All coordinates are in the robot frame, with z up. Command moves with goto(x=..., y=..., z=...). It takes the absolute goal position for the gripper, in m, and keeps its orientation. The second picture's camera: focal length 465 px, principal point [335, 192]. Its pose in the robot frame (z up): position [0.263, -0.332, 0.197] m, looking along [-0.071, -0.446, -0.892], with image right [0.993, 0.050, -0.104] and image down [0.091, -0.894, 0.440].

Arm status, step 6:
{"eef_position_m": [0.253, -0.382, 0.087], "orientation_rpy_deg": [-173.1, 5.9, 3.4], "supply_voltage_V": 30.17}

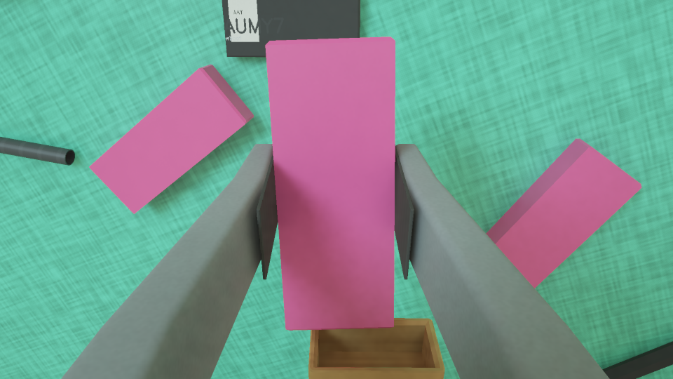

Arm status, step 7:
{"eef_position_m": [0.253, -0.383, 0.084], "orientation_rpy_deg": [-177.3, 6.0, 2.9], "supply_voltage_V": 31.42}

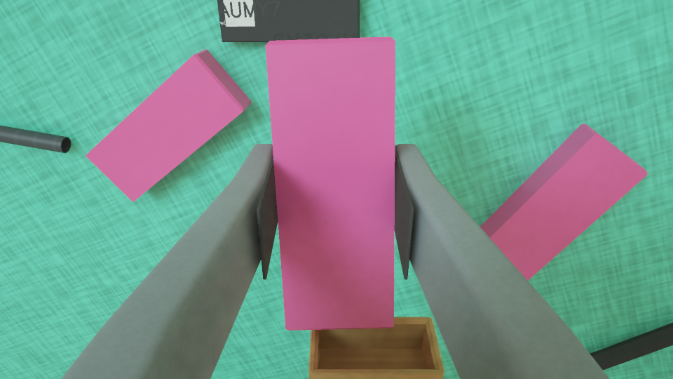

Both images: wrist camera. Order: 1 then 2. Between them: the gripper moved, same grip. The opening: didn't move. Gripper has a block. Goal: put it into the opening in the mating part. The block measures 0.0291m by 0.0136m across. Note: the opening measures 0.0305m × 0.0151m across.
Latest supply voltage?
31.42 V

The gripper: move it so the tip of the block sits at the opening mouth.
goto(x=0.263, y=-0.386, z=0.090)

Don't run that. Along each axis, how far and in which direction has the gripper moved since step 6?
[0.000, -0.001, -0.003]
